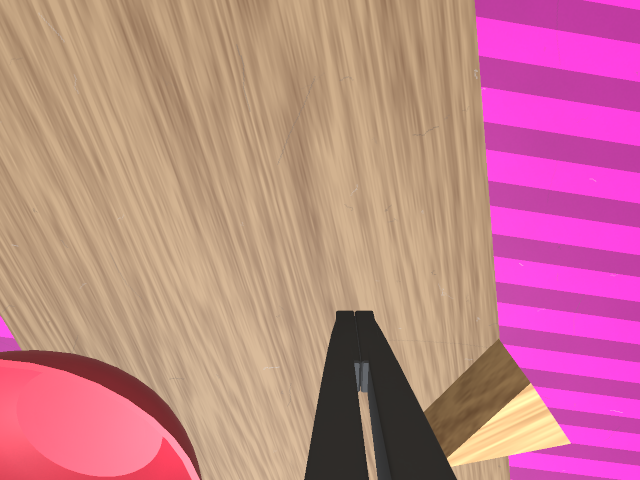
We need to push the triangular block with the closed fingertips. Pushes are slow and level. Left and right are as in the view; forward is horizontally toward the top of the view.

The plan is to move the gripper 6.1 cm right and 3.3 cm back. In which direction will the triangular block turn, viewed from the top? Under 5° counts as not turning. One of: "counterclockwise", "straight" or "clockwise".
clockwise
